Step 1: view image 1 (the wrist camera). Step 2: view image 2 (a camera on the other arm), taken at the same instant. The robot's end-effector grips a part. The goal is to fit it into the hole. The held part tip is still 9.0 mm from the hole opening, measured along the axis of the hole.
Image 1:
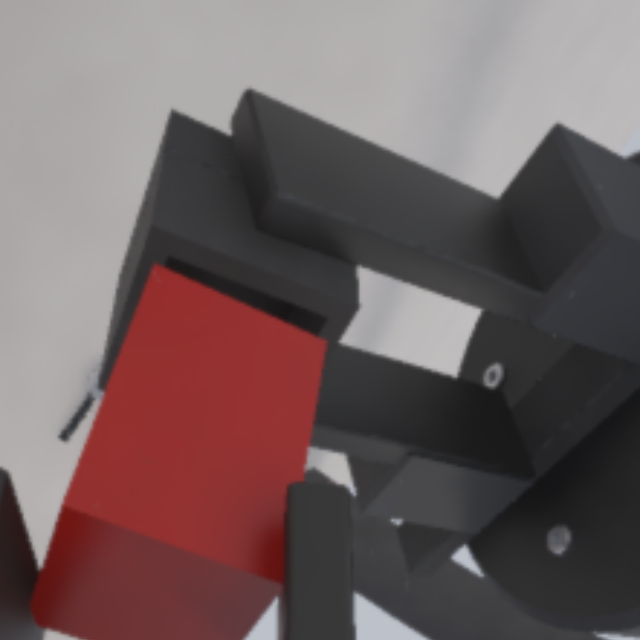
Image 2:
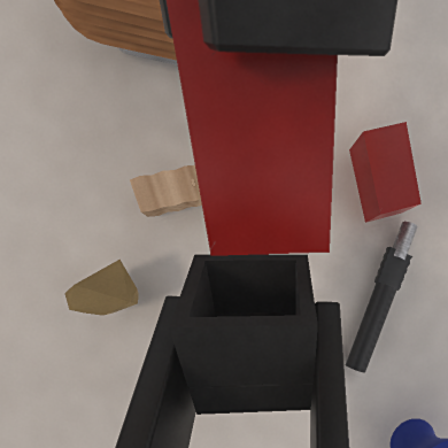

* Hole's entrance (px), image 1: (221, 350)
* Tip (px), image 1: (213, 369)
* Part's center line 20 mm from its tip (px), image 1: (174, 508)
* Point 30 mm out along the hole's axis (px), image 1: (204, 554)
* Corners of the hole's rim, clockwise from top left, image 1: (168, 255), (328, 317), (265, 428), (122, 381)
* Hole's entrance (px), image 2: (248, 285)
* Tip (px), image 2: (271, 234)
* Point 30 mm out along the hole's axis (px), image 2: (228, 85)
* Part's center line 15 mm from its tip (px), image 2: (264, 134)
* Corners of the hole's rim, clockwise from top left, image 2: (205, 260), (296, 260), (301, 315), (188, 317)
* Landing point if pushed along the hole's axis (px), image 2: (272, 279)
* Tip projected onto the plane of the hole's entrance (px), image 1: (218, 314)

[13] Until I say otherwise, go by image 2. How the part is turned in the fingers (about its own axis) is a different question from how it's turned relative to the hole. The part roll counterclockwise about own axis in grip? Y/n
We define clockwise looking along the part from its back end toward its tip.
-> No

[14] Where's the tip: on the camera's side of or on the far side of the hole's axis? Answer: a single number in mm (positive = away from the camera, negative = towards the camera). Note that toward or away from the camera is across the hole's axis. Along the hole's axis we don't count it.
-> 1.8

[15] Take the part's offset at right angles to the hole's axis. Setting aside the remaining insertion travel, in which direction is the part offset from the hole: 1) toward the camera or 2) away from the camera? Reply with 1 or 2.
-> 2

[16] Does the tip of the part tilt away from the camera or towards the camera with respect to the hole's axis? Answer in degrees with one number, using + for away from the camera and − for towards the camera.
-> -7

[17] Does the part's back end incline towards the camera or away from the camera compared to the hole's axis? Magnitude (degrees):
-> 7 degrees away
